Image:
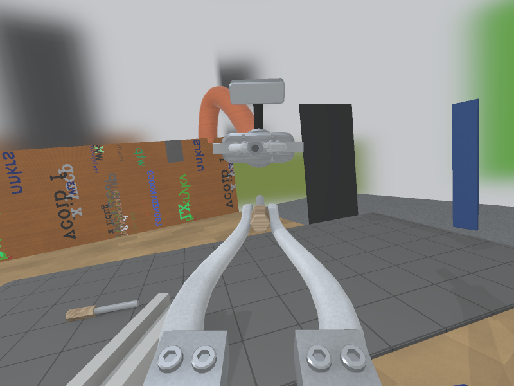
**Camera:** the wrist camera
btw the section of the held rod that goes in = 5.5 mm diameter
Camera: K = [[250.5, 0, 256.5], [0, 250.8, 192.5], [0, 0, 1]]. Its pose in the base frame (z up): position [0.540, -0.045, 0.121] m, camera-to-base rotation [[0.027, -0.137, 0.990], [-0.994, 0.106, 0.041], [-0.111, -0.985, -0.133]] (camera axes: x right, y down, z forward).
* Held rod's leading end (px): (260, 198)
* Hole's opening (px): (254, 148)
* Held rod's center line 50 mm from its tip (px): (260, 219)
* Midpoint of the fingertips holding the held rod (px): (260, 205)
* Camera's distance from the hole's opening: 18.4 cm
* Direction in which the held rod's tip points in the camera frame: [0.01, -0.18, 0.98]
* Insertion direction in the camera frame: [0.02, -0.17, 0.99]

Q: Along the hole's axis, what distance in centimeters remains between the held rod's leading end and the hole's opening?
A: Hard to tell from nearly end-on: about 0.40 to 2.30 cm. A side view would settle it.
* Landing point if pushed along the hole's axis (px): (260, 195)
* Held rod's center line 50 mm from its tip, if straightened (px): (258, 217)

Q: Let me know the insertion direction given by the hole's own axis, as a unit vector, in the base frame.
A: [1.00, 0.00, 0.03]

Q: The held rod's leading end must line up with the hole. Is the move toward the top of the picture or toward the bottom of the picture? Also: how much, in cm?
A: Up, 3.47 cm

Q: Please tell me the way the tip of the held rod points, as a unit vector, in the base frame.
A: [1.00, 0.01, 0.05]

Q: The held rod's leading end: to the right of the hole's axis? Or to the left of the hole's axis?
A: Right

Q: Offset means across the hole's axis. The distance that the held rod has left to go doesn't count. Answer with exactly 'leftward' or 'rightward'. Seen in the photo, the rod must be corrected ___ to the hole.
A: leftward

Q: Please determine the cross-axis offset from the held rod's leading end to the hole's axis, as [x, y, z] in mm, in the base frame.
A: [-1.0, 0.0, 34.9]
